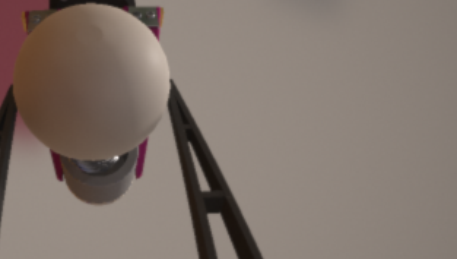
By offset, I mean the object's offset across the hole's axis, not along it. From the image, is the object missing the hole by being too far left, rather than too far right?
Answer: Yes
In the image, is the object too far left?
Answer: Yes
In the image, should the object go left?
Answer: No
